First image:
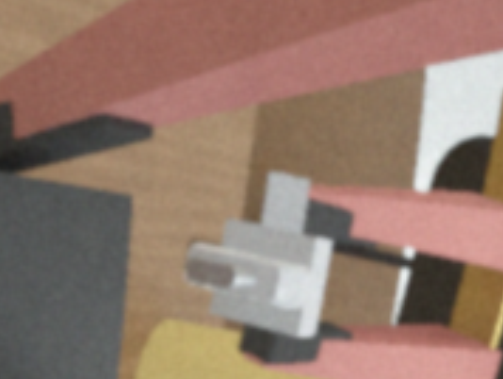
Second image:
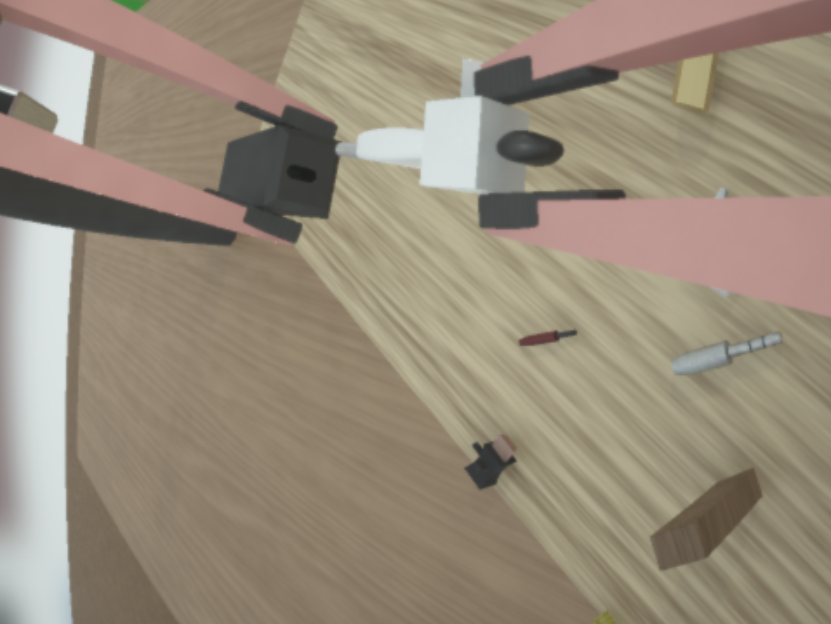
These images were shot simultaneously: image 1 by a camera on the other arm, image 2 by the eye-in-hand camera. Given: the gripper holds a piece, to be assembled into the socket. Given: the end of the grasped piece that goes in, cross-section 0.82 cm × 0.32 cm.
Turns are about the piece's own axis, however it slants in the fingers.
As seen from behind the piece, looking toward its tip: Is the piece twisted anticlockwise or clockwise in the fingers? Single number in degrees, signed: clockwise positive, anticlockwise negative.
4.9
